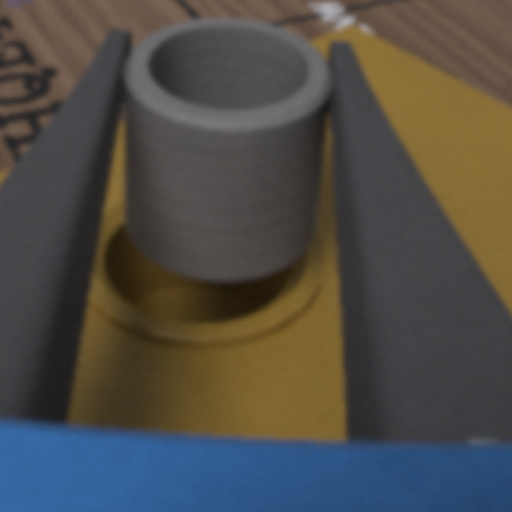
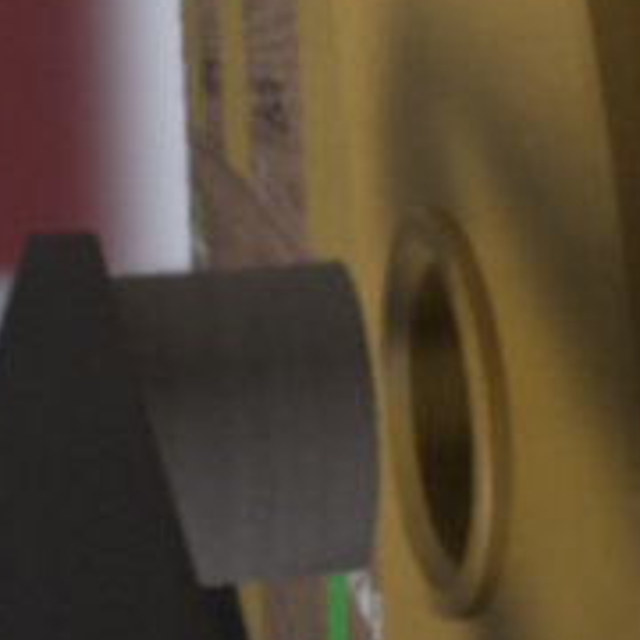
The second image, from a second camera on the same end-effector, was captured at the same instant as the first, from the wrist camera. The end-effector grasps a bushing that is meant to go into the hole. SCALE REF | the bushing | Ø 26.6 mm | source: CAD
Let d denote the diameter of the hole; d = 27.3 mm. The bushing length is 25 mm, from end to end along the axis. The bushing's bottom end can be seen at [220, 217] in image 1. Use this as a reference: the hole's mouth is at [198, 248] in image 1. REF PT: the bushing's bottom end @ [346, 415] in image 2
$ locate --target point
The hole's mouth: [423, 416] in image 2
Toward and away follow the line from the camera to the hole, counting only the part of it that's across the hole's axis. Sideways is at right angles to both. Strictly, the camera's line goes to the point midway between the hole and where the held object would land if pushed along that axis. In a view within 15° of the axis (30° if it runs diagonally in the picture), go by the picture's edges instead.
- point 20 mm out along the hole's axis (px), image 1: [203, 134]
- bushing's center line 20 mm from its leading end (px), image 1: [227, 96]
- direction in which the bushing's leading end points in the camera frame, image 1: [-0.03, 0.89, 0.45]
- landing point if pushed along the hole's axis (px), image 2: [431, 405]
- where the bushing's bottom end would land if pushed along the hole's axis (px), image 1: [218, 255]
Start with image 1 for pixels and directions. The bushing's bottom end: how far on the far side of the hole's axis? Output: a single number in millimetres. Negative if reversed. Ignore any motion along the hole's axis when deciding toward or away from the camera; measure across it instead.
-1
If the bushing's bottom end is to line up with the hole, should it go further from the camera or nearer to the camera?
further
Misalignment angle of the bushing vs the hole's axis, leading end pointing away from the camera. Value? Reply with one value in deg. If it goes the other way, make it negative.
0
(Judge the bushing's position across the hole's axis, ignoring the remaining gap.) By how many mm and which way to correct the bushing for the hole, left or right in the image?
3 mm left
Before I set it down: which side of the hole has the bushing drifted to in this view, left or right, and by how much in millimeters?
Right, 3 millimeters
